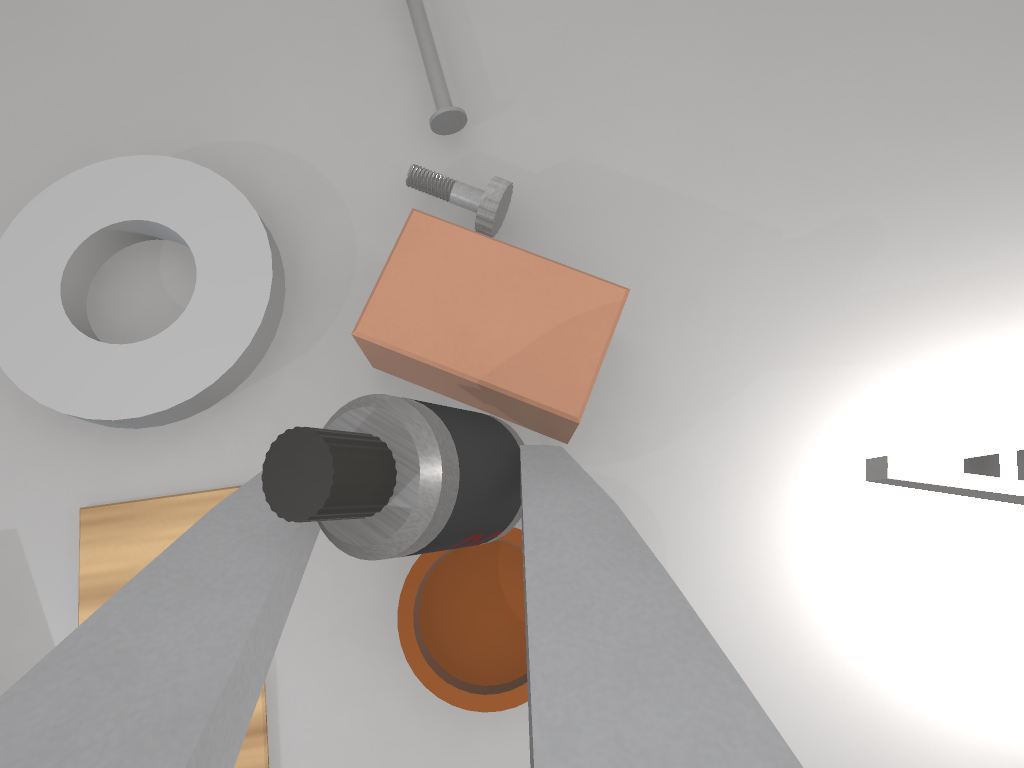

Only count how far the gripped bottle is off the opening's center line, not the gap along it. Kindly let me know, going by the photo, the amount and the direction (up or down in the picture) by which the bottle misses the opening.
Up, 22.8 mm

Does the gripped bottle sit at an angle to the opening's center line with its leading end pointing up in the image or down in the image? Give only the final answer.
Up

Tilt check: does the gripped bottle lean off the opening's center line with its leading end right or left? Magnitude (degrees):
Right, 27°

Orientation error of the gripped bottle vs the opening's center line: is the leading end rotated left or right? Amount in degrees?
Right, 27°
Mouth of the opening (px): (487,614)
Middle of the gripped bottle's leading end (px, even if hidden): (479,478)
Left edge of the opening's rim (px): (413,614)
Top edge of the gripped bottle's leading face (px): (477,426)
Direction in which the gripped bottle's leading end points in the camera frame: [0.44, 0.13, 0.89]

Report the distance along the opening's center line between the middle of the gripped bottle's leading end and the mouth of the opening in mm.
Can't tell exactly from nearly end-on: probably 0 to 13 mm. A look from the side would settle it.
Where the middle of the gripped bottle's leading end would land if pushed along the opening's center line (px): (479,481)
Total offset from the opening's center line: 22.8 mm
